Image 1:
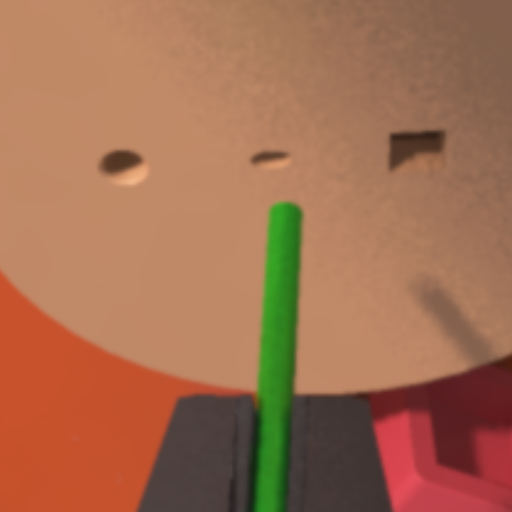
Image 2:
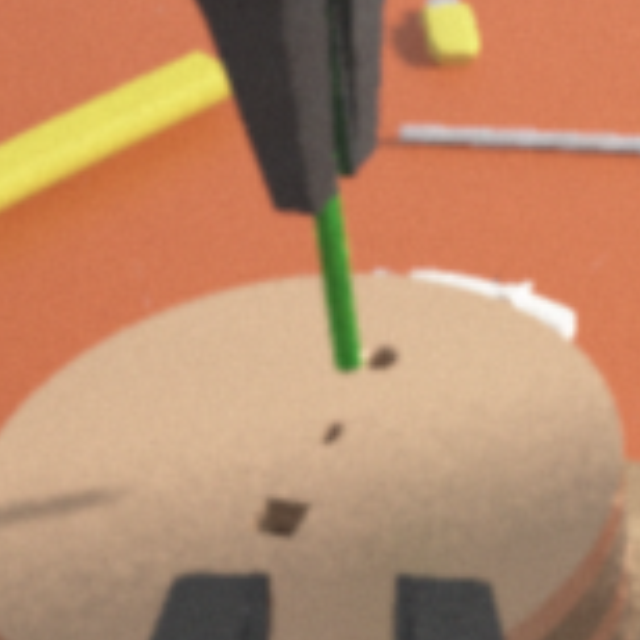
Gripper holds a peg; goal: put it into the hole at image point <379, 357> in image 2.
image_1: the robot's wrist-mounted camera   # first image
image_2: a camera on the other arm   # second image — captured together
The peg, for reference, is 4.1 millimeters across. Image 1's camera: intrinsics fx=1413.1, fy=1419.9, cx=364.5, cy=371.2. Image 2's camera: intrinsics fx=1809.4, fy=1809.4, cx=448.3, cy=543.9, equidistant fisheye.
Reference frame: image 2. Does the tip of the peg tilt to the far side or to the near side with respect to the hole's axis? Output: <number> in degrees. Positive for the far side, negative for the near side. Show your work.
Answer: Tip at [348, 365]
20 mm back along its center line: [331, 239]
If it were straight, that would be at [326, 245]
The difference has a component of 5.6 px to the far side
At about 3.97 px/mm, that's 5.6 / 3.97 = 1.4 mm
Its back end leans asin(1.4 / 20) = 4° that way, so its tip points to the near side
Answer: -4
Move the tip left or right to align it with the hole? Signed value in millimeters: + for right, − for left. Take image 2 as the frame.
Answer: +4.6
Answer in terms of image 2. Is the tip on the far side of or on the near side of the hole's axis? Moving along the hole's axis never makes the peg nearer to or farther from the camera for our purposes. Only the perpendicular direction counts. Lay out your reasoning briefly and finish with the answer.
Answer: Image 2: tip at [348, 365], hole at [379, 357]
Image 1: tip at [285, 213], hole at [123, 167]
Let g be the gap along the axis, d the offset away from image 2's camera, and s the offset to the right in image 2
s ≈ -4.6 mm
In image 2 it looks -0.3 mm out along the axis: 0.81 g + 0.59 d + 0.01 s = -0.3
In image 1 it looks 19.1 mm across the axis (right is positive): -0.78 d - 0.62 s = 19.1
Solving: g = 14.9 mm, d = -20.8 mm
Answer: near side
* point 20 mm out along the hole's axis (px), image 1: [118, 289]
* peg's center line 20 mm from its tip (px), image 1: [278, 349]
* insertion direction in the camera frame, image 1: [-0.07, -0.81, 0.59]
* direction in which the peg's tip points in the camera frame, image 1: [0.01, -0.81, 0.59]
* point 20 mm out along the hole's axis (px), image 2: [360, 249]
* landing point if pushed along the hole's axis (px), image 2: [363, 446]
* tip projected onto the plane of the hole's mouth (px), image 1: [281, 125]
